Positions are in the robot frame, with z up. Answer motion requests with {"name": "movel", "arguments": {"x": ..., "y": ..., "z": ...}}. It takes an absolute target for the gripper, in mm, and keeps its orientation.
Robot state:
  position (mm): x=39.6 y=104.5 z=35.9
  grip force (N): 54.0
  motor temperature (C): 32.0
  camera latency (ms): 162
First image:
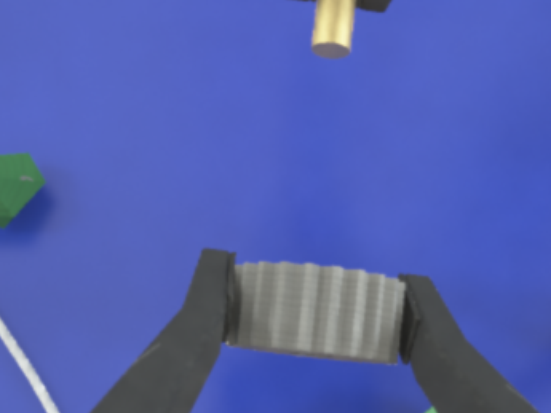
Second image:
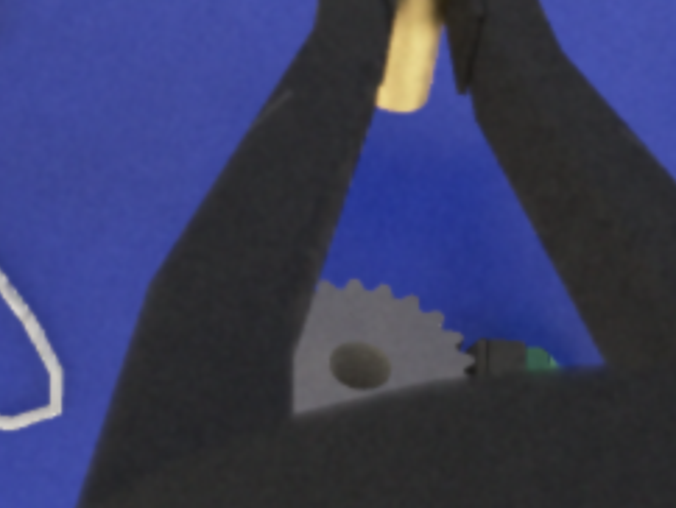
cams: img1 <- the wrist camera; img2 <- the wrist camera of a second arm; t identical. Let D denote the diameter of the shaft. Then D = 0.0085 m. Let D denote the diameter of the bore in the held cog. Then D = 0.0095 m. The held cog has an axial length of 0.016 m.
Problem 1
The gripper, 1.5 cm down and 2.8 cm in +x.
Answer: {"name": "movel", "arguments": {"x": 67.6, "y": 104.5, "z": 20.9}}
